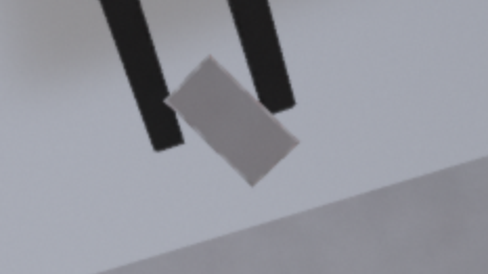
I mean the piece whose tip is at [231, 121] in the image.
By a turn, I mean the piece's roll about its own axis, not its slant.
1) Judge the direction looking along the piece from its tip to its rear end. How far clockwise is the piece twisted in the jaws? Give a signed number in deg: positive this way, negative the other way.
-27
